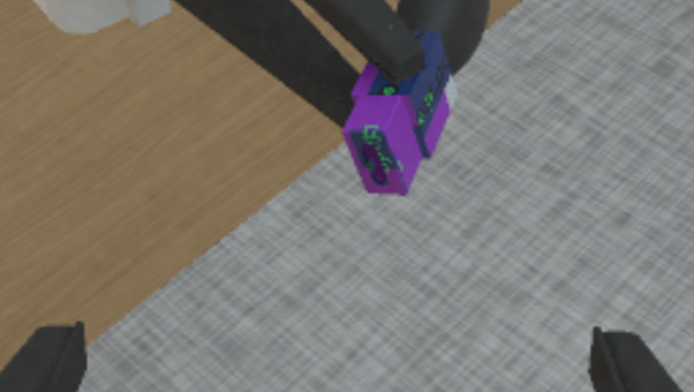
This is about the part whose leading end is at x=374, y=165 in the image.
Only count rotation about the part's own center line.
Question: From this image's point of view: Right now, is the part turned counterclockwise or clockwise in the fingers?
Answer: Counterclockwise
